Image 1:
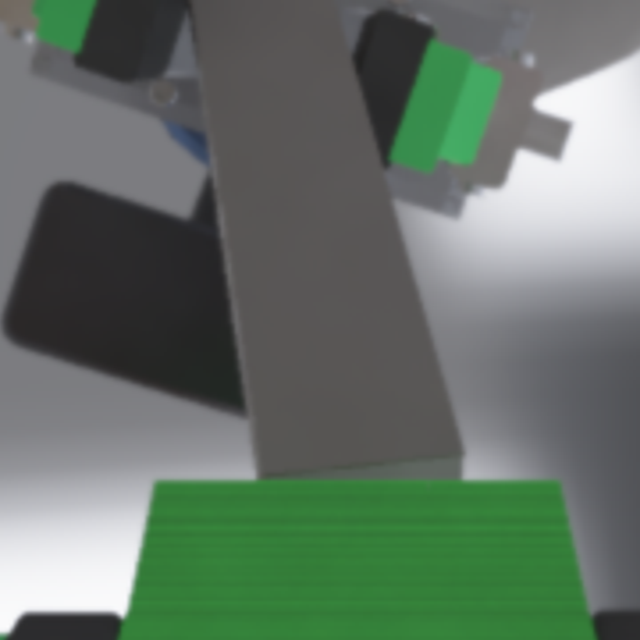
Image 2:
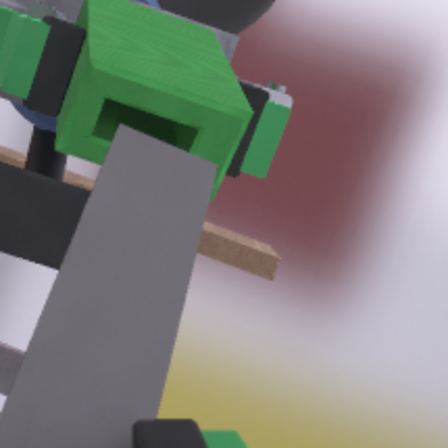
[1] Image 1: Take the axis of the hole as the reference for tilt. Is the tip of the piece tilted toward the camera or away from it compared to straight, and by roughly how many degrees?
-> Away from the camera, 16°
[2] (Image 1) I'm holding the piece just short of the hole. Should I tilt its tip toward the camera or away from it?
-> Toward the camera.
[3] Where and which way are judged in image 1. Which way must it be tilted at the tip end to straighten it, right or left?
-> left
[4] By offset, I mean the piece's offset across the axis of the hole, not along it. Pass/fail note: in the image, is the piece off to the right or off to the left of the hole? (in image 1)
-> Off to the right
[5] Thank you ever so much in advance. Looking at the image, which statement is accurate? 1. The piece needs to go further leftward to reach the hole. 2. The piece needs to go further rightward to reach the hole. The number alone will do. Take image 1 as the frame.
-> 1
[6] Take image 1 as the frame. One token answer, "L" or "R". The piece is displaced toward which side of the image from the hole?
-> R
